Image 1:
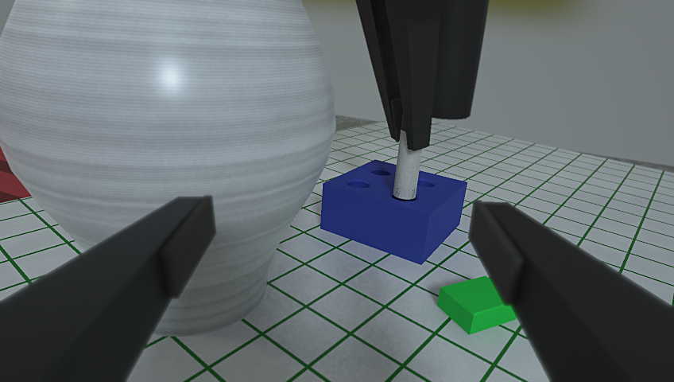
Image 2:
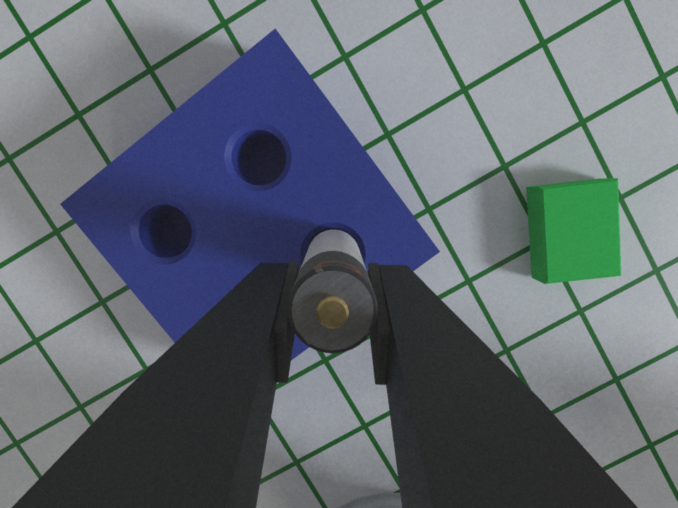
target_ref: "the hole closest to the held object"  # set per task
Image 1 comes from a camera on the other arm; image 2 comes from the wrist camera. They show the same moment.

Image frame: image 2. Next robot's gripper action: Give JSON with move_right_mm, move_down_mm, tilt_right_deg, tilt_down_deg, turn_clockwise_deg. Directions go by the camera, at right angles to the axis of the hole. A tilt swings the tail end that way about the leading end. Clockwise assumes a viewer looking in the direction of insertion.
{"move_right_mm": -0.1, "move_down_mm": 0.0, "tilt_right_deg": 0, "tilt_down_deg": 0, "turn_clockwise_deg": 0}
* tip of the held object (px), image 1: (404, 195)
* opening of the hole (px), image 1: (403, 195)
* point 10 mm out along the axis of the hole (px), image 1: (406, 175)
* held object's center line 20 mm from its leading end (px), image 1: (409, 154)
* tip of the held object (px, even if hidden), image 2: (333, 255)
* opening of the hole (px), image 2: (332, 255)
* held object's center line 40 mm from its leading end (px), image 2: (332, 302)
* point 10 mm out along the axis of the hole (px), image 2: (332, 263)
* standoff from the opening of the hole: 0.2 mm
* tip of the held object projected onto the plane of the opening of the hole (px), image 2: (333, 254)
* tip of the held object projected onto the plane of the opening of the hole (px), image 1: (404, 196)
